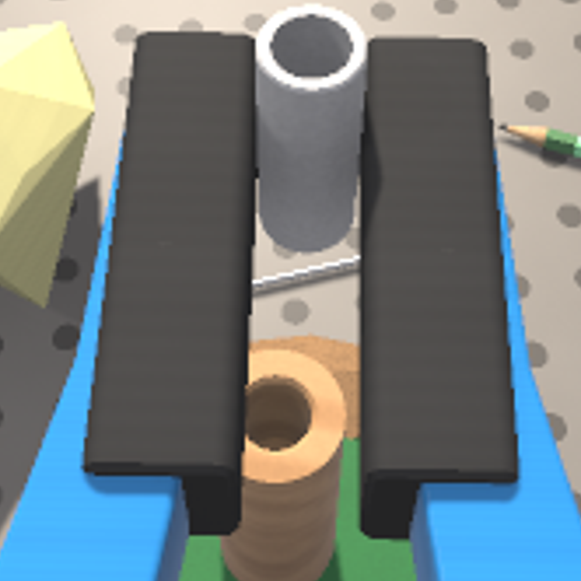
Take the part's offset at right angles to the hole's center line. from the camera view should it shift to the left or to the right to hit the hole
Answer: to the left

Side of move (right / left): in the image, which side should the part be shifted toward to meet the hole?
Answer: Left

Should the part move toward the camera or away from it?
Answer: away

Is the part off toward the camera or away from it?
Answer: toward
